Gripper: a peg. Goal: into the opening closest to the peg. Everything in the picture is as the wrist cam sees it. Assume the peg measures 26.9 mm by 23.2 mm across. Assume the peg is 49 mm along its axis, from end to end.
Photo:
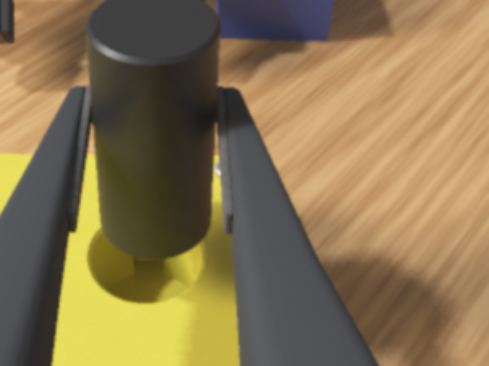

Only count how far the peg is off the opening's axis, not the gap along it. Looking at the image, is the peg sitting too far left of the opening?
No

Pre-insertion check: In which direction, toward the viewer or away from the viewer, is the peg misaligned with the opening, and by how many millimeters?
Toward the viewer, 1.8 mm

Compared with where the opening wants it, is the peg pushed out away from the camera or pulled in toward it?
Pulled in

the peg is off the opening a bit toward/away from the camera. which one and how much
toward, 1.8 mm
